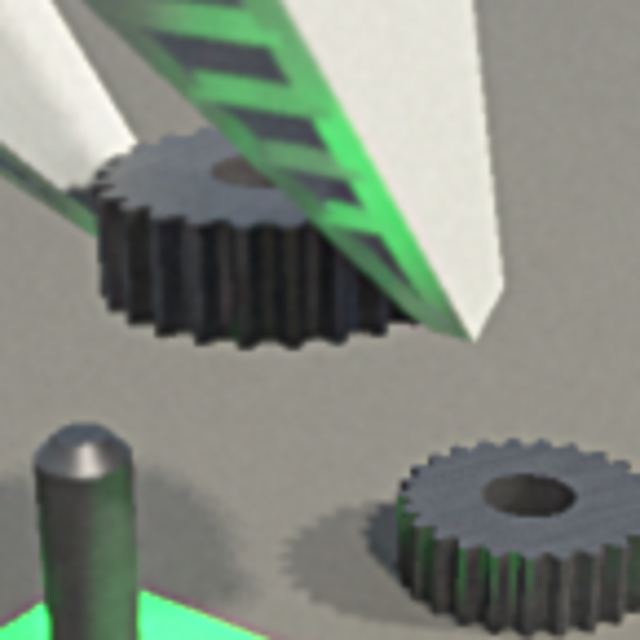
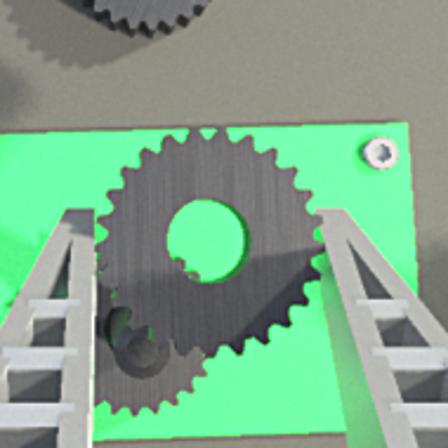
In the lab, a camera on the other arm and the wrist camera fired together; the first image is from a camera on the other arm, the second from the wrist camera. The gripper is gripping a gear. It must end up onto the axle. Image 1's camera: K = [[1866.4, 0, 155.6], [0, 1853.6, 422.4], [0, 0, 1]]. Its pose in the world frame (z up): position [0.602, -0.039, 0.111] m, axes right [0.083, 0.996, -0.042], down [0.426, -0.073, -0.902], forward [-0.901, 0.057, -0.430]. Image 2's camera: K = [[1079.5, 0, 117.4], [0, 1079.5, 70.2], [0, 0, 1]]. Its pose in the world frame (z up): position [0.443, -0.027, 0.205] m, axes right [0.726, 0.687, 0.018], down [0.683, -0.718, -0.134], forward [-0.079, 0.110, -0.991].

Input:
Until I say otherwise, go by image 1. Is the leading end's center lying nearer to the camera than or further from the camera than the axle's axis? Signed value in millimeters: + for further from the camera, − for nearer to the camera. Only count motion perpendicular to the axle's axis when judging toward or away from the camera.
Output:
+6.6
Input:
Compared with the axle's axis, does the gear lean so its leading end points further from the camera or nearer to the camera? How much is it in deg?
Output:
nearer, 1°
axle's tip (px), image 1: x=81, y=434
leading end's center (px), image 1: x=277, y=283
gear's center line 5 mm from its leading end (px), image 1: x=276, y=227
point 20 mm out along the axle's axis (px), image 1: x=66, y=207
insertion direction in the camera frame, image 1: [0.04, 0.90, 0.43]
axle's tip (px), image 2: x=142, y=351
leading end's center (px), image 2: x=203, y=240
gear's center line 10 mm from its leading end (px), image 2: x=210, y=241
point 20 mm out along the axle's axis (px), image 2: x=148, y=370
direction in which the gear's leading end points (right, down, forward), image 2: [0.00, 0.14, 0.99]
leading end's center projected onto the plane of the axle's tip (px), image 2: x=197, y=238
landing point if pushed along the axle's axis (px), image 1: x=279, y=393
